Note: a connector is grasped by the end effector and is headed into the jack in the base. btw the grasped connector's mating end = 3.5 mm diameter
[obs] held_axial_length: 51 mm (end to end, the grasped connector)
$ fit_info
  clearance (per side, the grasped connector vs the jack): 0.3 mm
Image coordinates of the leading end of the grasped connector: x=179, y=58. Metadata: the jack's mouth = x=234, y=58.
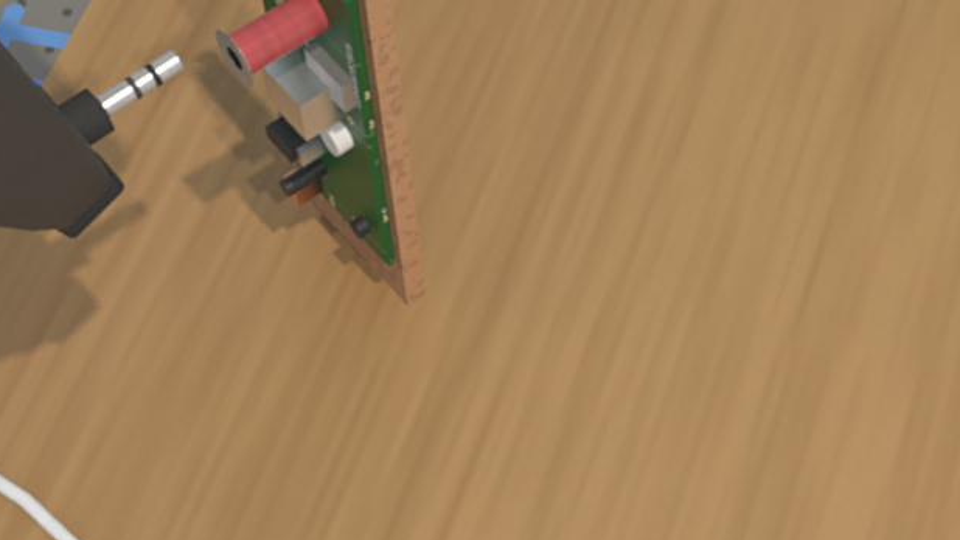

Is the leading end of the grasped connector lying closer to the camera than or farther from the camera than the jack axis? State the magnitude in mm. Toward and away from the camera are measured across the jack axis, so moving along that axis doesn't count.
5 mm closer
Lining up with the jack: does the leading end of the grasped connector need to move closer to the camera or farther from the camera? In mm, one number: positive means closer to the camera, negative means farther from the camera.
-5
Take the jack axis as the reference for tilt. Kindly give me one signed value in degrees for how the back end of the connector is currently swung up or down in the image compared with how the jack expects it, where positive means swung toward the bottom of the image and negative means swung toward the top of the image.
+2°
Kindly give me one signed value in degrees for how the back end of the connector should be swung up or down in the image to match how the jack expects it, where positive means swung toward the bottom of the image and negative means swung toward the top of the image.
-2°
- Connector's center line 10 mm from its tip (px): x=122, y=94
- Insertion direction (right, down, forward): [0.77, -0.56, 0.30]
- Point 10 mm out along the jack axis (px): x=179, y=91
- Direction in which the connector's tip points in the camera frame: [0.77, -0.58, 0.26]
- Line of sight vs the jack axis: 75 degrees
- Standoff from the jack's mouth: 9 mm
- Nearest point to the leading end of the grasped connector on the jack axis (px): x=187, y=86
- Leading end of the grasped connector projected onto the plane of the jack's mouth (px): x=227, y=30
